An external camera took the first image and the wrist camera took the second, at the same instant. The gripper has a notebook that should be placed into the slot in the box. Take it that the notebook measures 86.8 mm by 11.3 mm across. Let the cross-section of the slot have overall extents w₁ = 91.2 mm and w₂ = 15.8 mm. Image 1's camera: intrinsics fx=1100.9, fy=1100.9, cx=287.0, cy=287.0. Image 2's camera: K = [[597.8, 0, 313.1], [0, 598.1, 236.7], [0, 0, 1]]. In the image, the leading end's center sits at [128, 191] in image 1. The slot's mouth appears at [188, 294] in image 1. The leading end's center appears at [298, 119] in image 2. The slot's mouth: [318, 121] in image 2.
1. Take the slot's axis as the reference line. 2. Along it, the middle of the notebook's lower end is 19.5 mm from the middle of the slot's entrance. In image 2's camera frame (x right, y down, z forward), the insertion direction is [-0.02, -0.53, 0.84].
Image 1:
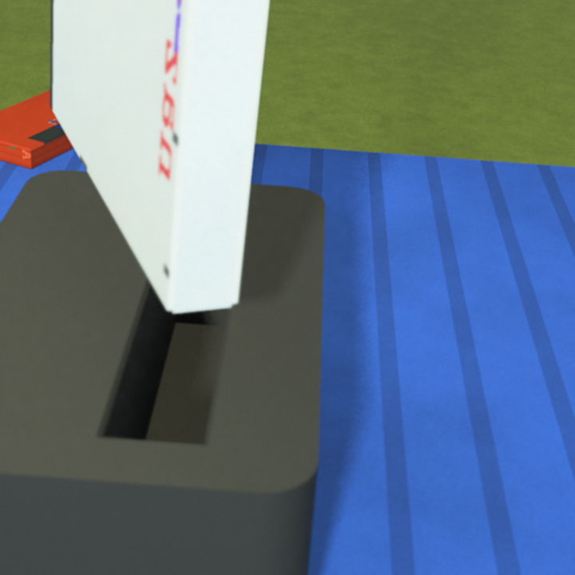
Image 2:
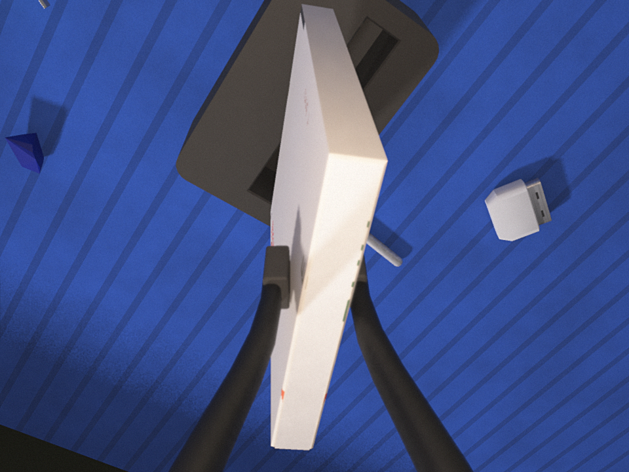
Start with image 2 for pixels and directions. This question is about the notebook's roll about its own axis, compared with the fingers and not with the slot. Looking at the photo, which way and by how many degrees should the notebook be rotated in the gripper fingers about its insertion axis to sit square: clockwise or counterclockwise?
counterclockwise, 11°
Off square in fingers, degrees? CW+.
+11°
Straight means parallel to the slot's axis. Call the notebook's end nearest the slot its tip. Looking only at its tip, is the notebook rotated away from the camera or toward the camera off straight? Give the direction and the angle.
Toward the camera, 2°
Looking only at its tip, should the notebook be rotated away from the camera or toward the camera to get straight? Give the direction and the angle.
Away from the camera, 2°
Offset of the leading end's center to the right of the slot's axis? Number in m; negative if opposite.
-0.0082
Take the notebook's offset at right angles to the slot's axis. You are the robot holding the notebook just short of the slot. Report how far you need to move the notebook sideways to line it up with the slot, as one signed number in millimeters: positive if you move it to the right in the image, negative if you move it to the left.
+8.2 mm
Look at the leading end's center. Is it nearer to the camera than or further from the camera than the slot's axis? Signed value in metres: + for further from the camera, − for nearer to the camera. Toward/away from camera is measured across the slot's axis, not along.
-0.0085
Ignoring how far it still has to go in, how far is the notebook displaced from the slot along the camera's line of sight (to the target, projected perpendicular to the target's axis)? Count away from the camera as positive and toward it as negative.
-8.5 mm
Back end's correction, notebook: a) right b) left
b
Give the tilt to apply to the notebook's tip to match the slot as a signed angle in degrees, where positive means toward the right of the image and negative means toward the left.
+2°
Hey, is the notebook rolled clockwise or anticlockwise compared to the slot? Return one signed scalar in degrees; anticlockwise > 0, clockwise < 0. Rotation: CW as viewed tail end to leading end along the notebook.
24
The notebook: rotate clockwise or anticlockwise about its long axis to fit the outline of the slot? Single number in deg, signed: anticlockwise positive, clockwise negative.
-24
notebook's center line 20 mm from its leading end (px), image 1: [133, 87]
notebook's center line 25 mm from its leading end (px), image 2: [301, 147]
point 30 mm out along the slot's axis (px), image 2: [320, 149]
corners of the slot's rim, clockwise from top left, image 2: [367, 18], [398, 41], [277, 207], [248, 190]
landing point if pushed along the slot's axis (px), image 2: [298, 102]
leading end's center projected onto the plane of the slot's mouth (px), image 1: [129, 284]
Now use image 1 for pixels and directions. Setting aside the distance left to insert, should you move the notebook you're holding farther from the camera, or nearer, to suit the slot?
Nearer
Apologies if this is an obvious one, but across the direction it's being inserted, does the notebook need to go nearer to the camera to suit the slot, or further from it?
nearer
